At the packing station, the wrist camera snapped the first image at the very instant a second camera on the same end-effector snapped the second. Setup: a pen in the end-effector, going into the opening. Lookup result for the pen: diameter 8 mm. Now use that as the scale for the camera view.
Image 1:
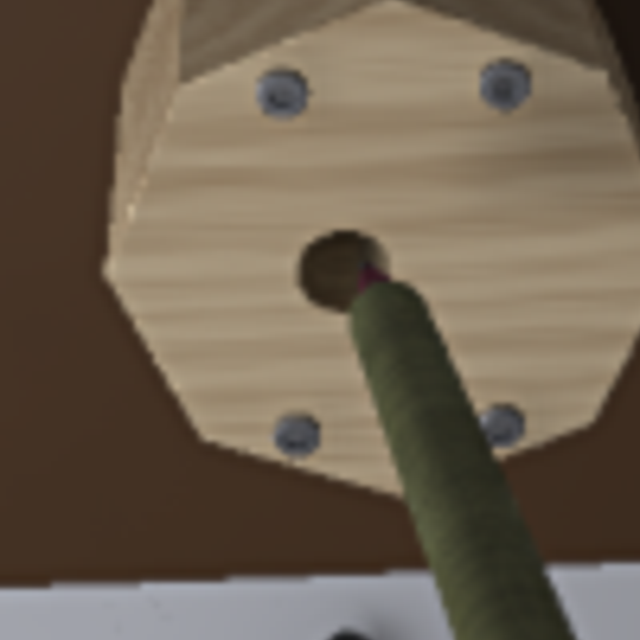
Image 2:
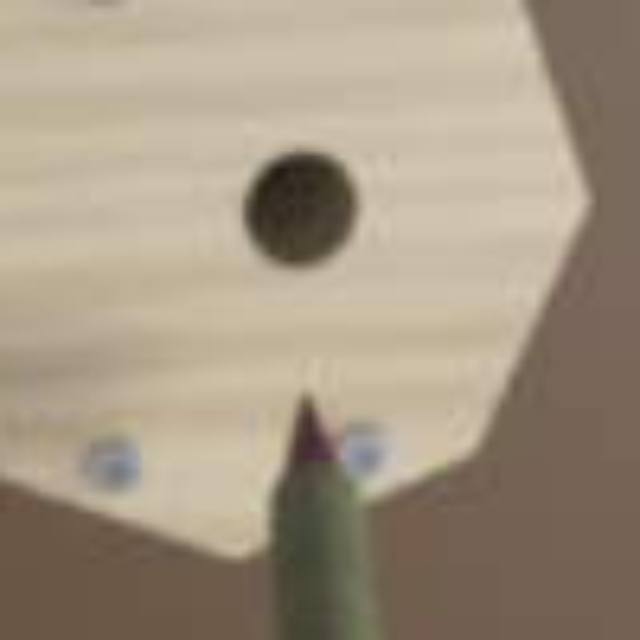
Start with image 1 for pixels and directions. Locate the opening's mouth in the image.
(344, 271)
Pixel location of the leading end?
(366, 263)
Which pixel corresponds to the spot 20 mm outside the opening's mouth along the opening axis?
(351, 368)
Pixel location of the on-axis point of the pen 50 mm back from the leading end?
(435, 437)
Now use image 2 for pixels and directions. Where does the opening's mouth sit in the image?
(300, 210)
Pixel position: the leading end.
(305, 397)
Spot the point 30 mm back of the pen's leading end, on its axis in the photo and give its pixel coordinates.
(321, 577)
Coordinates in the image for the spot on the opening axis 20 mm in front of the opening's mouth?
(329, 253)
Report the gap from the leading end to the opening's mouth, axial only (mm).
20 mm
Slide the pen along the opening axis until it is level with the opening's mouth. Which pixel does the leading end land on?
(279, 346)
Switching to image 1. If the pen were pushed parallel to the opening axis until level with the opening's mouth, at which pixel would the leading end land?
(357, 174)
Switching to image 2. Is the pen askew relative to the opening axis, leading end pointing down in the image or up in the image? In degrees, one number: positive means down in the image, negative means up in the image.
-14
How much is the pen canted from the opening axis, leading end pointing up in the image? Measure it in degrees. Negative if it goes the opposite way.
+14
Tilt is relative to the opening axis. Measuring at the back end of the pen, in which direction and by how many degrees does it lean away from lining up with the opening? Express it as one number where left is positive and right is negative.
+3°
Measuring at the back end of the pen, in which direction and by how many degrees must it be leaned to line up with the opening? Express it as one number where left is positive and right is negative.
-3°
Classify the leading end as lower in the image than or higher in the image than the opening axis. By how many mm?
Lower, 13 mm
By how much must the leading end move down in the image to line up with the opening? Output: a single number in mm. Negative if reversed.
-13
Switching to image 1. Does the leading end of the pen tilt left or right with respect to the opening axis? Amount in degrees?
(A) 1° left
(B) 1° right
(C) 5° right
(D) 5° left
D
